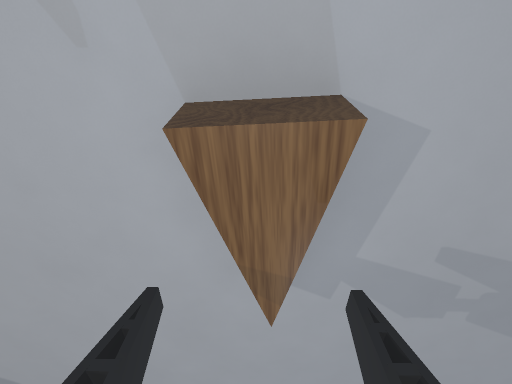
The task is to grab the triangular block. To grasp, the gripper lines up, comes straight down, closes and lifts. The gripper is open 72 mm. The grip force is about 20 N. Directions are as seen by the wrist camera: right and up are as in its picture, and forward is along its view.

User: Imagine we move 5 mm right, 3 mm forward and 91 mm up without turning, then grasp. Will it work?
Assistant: No

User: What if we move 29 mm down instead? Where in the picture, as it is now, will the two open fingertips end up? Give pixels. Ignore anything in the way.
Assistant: (161, 372) and (348, 375)

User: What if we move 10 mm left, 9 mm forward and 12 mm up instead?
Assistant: (143, 261) and (316, 264)

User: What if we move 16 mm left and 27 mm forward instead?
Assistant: (147, 275) and (296, 277)

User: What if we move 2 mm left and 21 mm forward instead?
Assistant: (172, 280) and (328, 282)

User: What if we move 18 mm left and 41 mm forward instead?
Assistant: (153, 268) and (288, 270)

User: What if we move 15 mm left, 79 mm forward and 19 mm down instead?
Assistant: (178, 281) and (286, 283)

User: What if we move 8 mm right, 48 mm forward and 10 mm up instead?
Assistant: (205, 245) and (333, 247)

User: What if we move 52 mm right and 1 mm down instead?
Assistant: (297, 299) and (484, 302)
